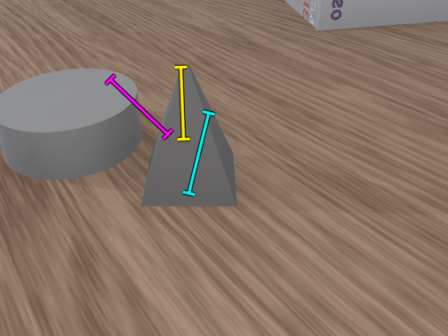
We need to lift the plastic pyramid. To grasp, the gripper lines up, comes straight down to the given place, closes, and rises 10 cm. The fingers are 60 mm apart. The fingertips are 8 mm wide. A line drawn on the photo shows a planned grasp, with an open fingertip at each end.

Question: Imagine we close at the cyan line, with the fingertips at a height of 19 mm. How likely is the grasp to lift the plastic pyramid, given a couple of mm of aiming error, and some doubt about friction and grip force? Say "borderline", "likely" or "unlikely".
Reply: likely
